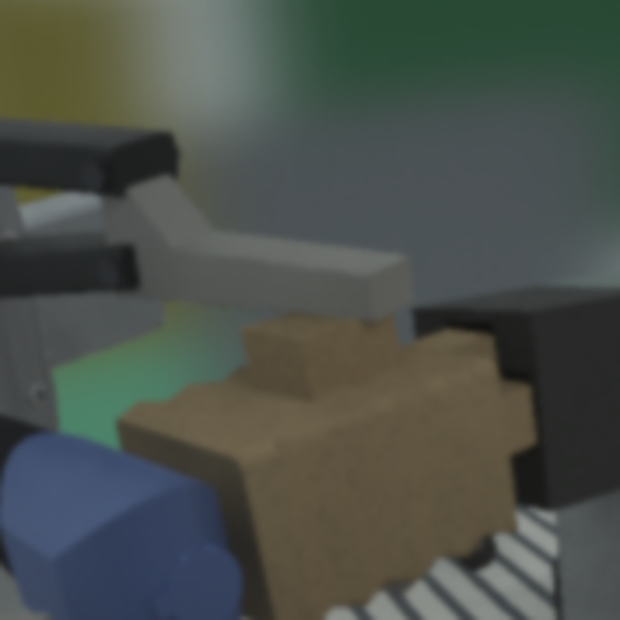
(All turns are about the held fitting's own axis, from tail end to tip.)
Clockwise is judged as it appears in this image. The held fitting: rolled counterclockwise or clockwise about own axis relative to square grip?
counterclockwise
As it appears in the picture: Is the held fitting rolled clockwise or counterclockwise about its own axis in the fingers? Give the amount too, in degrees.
counterclockwise, 6 degrees
